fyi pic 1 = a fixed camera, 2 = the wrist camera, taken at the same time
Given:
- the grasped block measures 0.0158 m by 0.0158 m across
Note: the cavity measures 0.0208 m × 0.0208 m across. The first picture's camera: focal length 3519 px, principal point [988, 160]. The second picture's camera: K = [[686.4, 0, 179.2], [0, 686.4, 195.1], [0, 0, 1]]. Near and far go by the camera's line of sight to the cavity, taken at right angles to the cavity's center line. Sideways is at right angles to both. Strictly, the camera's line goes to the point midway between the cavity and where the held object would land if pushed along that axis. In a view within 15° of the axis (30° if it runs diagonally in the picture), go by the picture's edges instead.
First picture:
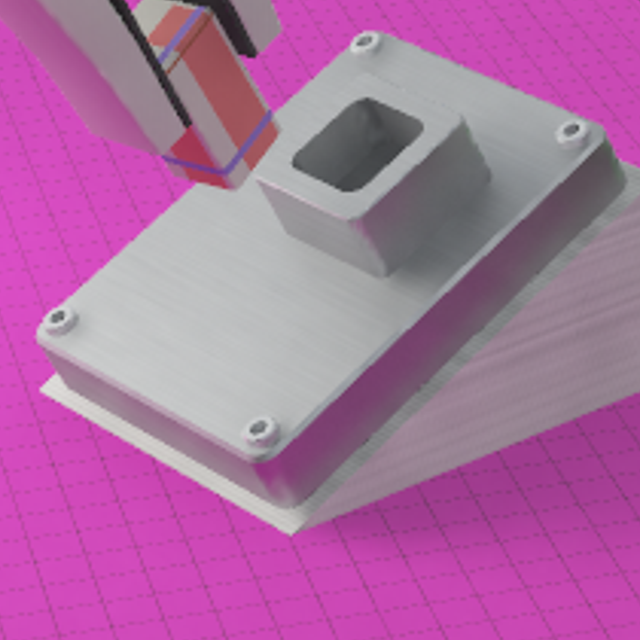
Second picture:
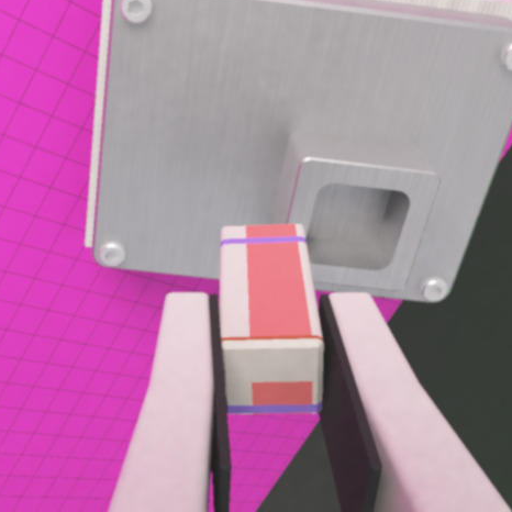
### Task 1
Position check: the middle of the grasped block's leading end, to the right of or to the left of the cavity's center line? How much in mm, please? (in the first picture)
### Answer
21 mm left
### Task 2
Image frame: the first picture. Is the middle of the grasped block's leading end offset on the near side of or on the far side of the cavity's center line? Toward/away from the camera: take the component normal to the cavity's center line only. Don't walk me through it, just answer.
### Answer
near side
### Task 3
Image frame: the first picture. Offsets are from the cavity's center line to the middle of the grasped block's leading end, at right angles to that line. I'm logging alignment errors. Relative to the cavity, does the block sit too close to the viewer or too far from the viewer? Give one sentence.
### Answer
It sits too close to the viewer.
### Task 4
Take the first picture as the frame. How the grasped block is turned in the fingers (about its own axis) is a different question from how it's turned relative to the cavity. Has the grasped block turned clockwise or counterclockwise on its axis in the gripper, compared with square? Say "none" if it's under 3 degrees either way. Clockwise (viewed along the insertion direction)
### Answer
counterclockwise
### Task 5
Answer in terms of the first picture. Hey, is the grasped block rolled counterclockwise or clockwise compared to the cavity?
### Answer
counterclockwise
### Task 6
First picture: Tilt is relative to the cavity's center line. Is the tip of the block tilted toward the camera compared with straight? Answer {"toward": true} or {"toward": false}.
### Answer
{"toward": false}
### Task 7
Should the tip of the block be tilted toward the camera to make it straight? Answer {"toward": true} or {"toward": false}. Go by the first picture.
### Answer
{"toward": true}
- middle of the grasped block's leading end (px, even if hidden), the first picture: [229, 154]
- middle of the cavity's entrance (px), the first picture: [357, 144]
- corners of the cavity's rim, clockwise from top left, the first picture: [284, 163], [361, 93], [431, 125], [353, 196]
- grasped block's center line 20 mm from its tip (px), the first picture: [184, 81]
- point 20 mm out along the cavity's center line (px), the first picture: [316, 67]
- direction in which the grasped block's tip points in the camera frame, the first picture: [0.24, 0.65, 0.72]
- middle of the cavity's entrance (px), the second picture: [355, 228]
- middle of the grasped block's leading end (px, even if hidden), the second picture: [262, 256]
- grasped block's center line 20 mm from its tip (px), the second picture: [267, 324]
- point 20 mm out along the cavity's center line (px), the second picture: [378, 279]
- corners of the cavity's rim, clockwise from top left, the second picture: [319, 181], [414, 192], [388, 272], [300, 262]
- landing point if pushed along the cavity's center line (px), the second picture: [254, 213]
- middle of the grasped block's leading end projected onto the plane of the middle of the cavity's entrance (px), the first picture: [267, 222]
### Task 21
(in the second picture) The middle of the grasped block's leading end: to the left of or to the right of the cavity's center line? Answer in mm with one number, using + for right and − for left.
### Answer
-20
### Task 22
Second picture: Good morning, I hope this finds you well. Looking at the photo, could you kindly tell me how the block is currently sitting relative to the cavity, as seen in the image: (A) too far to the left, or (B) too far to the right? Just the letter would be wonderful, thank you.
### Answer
A
